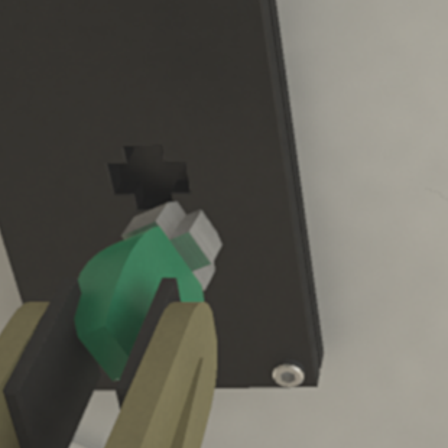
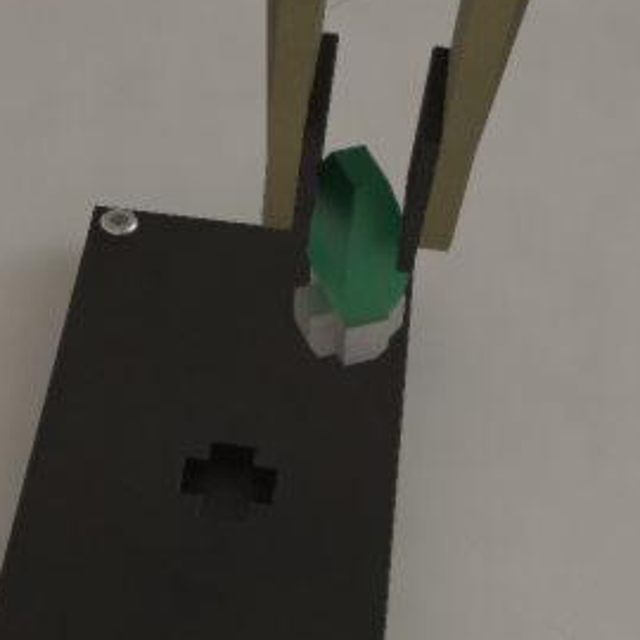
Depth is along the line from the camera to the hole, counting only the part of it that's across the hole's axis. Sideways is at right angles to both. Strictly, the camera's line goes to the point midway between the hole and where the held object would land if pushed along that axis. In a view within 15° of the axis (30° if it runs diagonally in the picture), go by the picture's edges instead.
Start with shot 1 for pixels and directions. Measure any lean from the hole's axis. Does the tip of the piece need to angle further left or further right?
Further left
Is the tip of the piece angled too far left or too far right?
Too far right
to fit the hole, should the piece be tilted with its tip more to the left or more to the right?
left
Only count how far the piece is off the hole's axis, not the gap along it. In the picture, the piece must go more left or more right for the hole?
More left
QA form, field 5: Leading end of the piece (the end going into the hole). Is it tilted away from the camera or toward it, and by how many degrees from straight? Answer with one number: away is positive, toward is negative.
2.4°
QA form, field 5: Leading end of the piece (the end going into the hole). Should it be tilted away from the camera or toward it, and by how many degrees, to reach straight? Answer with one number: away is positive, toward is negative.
-2.4°
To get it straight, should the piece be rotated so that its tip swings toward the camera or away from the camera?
Toward the camera
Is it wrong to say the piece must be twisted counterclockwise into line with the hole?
Yes
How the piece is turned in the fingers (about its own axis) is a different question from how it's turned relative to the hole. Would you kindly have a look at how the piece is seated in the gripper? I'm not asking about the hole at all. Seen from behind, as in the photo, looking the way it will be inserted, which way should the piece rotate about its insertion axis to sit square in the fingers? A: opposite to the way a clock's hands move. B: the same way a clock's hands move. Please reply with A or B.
B
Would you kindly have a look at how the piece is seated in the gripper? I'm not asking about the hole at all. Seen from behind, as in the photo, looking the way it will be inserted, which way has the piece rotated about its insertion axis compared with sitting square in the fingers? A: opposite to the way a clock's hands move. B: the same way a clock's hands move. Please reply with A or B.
A
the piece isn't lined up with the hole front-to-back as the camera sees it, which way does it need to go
back, away from the camera
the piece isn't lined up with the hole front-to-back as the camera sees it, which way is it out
forward, toward the camera
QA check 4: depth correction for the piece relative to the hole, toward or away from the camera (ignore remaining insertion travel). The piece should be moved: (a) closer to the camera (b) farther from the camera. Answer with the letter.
b
